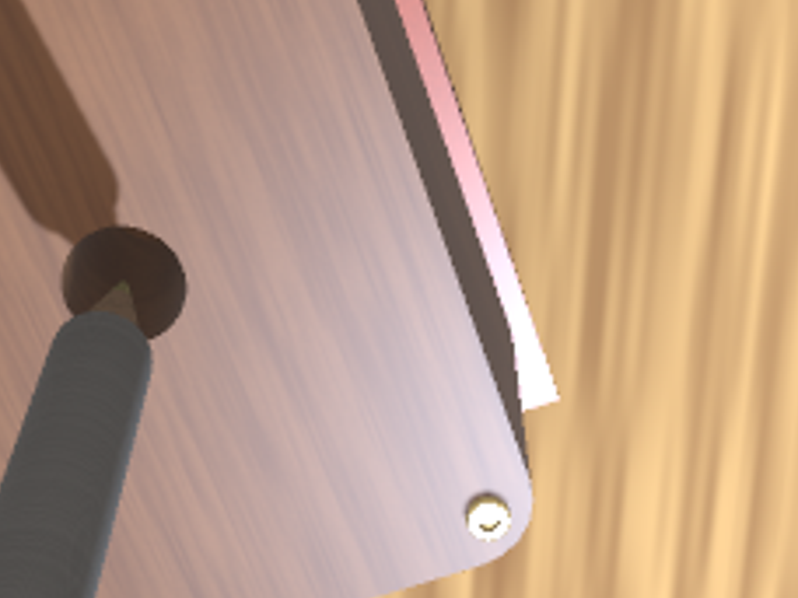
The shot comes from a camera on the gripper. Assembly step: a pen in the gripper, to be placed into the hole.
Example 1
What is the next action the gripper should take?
It's lined up and straight, so push it straight in.
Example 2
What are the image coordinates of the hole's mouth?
[123, 285]
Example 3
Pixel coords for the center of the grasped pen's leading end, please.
[123, 286]
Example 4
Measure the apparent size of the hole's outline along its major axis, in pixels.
127
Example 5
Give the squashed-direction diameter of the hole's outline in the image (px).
116
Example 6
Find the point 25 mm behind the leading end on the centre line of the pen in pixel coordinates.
[93, 386]
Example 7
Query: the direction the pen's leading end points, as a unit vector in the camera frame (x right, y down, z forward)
[0.02, -0.47, 0.88]
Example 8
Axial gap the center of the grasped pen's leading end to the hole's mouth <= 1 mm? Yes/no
yes
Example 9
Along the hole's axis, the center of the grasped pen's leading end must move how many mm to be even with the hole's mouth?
0 mm
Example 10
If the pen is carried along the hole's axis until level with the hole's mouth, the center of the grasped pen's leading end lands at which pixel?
[123, 285]
